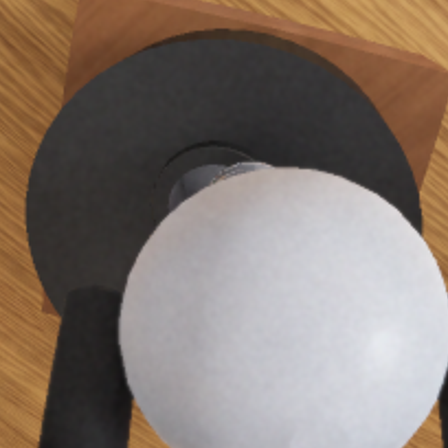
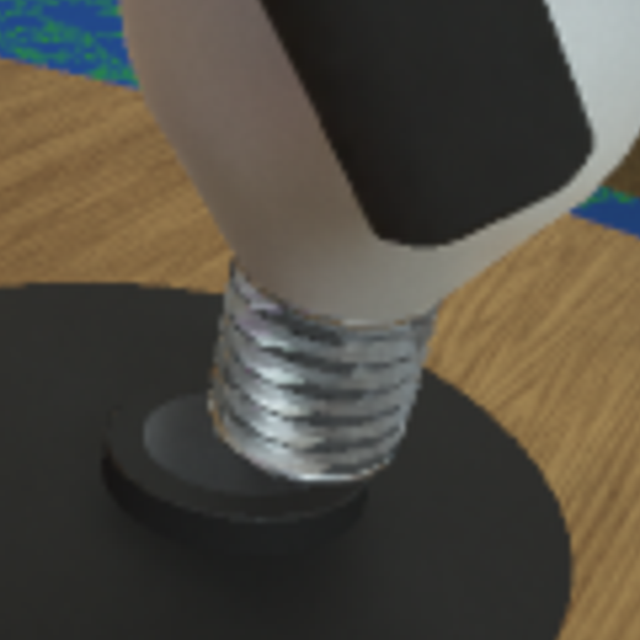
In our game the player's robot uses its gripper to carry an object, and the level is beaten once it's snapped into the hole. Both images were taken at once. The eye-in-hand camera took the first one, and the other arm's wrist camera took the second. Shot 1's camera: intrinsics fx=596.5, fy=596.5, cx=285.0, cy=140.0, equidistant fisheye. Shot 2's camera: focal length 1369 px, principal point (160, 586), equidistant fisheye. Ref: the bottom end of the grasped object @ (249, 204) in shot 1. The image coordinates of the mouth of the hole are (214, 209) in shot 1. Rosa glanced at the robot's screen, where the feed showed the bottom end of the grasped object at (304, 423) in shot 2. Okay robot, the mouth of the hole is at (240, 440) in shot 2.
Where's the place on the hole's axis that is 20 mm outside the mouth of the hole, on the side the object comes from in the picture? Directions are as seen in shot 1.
(206, 240)
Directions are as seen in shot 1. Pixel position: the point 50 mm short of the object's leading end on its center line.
(277, 303)
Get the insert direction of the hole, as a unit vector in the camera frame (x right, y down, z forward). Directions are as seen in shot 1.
[0.00, -0.28, 0.96]
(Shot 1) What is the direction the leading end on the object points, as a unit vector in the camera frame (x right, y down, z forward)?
[-0.16, -0.28, 0.95]
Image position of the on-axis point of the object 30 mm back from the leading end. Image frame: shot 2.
(347, 227)
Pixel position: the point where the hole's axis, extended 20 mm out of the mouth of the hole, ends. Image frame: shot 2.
(257, 311)
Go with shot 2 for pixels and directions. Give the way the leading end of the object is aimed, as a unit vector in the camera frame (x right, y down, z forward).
[-0.10, 0.68, 0.73]
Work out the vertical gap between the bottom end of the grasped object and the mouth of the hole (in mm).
9 mm
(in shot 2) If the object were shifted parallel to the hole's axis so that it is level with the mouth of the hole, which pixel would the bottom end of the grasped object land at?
(294, 482)
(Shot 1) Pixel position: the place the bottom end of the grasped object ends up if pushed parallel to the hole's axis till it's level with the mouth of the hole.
(251, 192)
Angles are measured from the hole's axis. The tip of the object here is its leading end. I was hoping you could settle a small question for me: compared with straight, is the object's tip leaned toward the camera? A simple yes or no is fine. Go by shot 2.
No
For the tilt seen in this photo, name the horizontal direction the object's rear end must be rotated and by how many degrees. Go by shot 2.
Left, 2°
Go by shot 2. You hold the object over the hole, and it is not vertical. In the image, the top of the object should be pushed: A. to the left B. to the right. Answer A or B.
A
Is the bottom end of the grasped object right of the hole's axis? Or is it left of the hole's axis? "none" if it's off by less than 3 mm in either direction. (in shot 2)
Right
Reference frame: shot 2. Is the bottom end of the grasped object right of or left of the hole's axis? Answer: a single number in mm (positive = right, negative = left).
8
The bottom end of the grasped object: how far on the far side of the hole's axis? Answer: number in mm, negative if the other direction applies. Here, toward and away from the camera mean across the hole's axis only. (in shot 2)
-9
